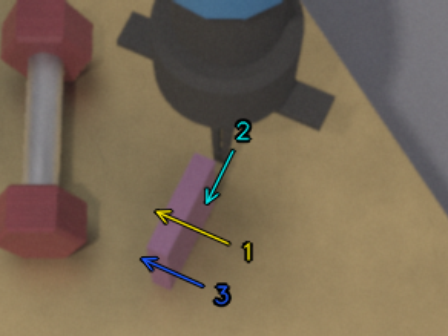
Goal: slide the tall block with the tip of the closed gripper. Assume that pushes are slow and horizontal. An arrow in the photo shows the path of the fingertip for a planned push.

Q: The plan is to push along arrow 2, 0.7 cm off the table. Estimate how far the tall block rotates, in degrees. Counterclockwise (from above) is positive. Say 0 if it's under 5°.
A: 0
